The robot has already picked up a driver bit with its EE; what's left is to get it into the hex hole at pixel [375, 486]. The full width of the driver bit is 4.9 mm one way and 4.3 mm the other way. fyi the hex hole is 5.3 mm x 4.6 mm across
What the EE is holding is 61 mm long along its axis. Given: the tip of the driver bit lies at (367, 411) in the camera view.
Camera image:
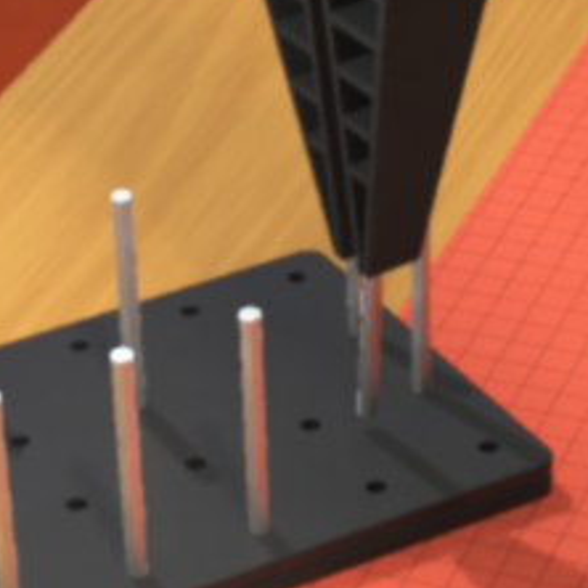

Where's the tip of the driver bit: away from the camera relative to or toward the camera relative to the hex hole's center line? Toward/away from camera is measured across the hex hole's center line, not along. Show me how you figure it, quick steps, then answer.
Lower end at (367, 411), hex hole at (375, 486)
Gap along the axis ≈ 4.2 mm
Pushed straight in, it lands at (367, 427)
Its miss has a component of 59.8 px away from the camera
Scale that way ≈ 2.52 px/mm
Offset = 59.8 / 2.52 = 23.7 mm
Answer: Away

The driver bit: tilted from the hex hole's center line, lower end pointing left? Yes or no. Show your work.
Lower end at (367, 411)
30 mm back along its center line: (371, 305)
If it were straight, that would be at (365, 298)
The difference has a component of 5.8 px right
At about 4.54 px/mm, that's 5.8 / 4.54 = 1.3 mm
Its top leans asin(1.3 / 30) = 2° that way, so its lower end points left
Answer: Yes

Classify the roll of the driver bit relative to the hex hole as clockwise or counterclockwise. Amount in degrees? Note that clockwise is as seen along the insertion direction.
Can't tell exactly from this view: somewhere between 26° clockwise and 22° counterclockwise. I'd look again from closer, or from another side.

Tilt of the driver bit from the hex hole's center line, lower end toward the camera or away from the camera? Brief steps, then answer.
Lower end at (367, 411)
30 mm back along its center line: (371, 305)
If it were straight, that would be at (365, 298)
The difference has a component of 7.2 px toward the camera
At about 2.38 px/mm, that's 7.2 / 2.38 = 3.0 mm
Its top leans asin(3.0 / 30) = 6° that way, so its lower end points away from the camera
Answer: Away

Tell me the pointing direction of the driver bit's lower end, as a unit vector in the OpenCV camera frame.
[-0.03, 0.73, 0.69]
